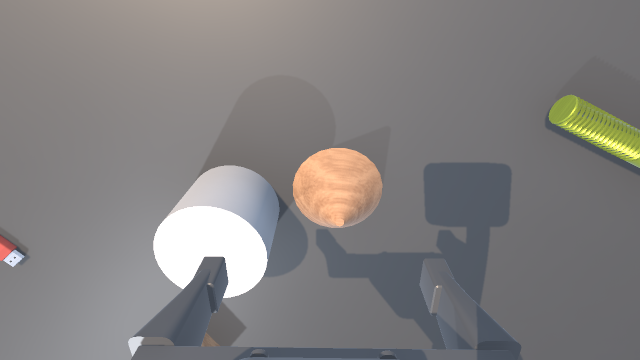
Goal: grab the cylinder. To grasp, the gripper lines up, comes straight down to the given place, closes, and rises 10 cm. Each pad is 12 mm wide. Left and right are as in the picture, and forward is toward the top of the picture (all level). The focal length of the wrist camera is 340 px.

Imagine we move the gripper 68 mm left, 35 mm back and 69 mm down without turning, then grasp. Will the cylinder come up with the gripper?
Yes

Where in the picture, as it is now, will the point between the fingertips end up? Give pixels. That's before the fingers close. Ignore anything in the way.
(217, 241)

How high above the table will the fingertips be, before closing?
47 mm
